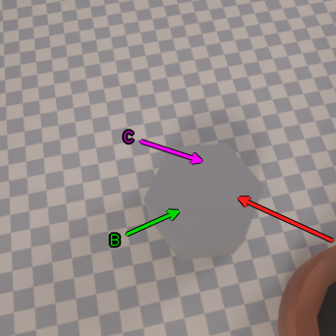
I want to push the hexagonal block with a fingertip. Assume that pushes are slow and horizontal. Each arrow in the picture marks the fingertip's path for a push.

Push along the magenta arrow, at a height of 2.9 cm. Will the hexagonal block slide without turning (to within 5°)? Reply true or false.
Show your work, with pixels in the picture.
The push goes from (141, 141) to (200, 160).
In the picture, it goes mostly right.
The center of mass is at (202, 203). Projected to the push's height, it's at (203, 197).
The push's line passes above the center of mass.
Pushing right, above the center of mass, turns it clockwise.
Answer: false
